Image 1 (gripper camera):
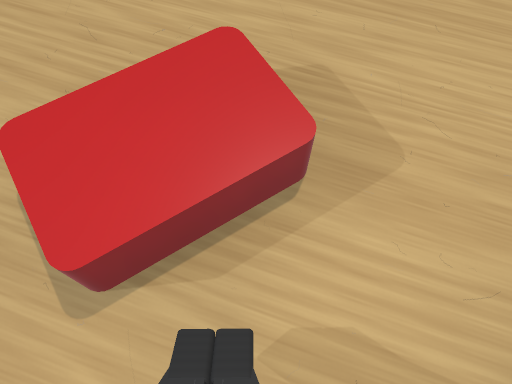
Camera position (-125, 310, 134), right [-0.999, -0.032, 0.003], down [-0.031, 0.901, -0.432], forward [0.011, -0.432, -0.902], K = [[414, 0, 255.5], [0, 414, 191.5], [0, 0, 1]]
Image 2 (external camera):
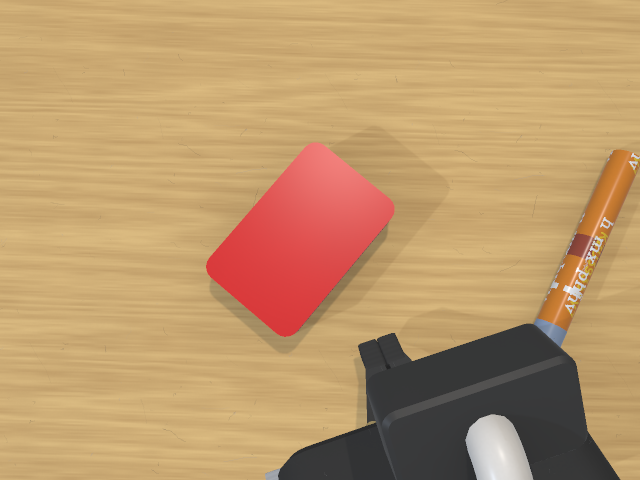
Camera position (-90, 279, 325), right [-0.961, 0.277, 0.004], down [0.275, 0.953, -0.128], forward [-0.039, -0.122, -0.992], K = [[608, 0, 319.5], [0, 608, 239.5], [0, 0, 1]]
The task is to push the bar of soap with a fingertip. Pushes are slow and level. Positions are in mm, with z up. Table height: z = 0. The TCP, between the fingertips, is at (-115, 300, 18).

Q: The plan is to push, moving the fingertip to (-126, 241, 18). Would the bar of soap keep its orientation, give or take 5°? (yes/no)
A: no
